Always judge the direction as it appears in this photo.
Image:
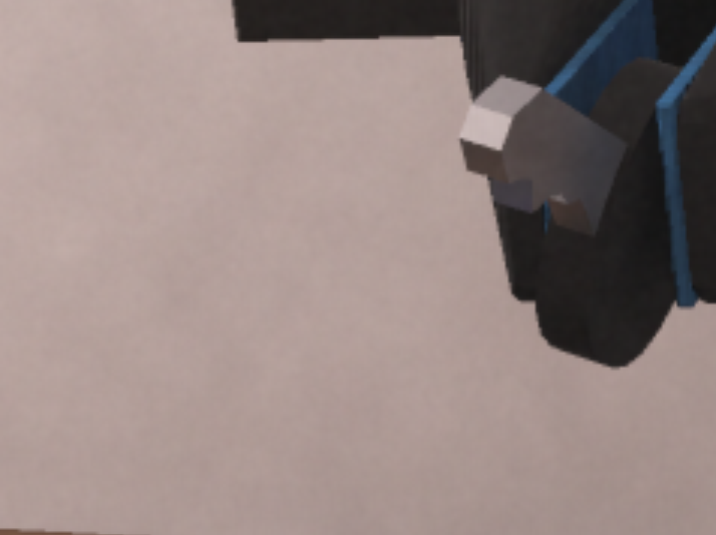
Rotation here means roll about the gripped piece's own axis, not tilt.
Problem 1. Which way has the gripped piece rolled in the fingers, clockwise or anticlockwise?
Clockwise
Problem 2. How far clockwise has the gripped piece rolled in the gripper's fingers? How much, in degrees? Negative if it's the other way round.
17
